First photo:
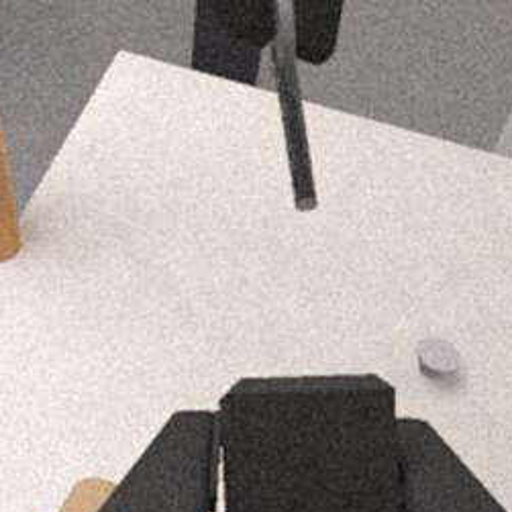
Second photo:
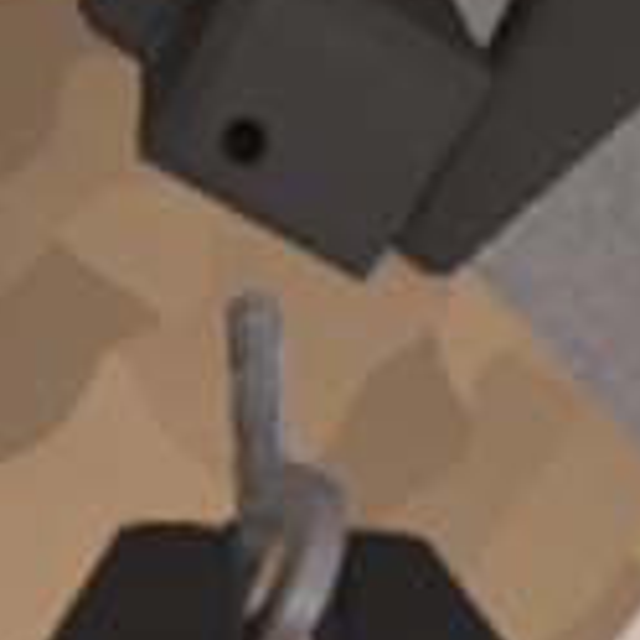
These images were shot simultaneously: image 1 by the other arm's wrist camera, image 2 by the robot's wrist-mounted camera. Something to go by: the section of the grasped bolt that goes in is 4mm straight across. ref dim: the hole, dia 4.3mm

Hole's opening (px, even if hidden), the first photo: (323, 380)
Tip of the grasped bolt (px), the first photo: (306, 206)
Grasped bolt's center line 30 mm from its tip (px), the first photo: (280, 33)
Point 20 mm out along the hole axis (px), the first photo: (319, 256)
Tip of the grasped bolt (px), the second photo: (251, 311)
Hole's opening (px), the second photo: (244, 142)
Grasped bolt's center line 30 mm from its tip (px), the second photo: (267, 578)
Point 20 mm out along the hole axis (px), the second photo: (255, 225)
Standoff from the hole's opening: 28.8 mm
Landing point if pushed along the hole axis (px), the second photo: (236, 179)
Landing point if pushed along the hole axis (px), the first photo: (313, 382)

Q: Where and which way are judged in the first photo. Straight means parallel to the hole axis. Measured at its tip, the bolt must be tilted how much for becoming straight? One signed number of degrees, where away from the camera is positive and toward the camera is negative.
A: +8°

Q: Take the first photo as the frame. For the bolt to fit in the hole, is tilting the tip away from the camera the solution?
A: Yes

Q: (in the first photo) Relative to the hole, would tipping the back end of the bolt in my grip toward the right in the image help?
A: Yes

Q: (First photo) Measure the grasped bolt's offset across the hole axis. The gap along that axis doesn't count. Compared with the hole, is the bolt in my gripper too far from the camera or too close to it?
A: It's too far from the camera.

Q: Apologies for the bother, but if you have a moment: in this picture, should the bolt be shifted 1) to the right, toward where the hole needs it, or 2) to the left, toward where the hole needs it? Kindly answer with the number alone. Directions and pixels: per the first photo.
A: 1

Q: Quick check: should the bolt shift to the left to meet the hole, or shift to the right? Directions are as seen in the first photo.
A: It should shift to the right.
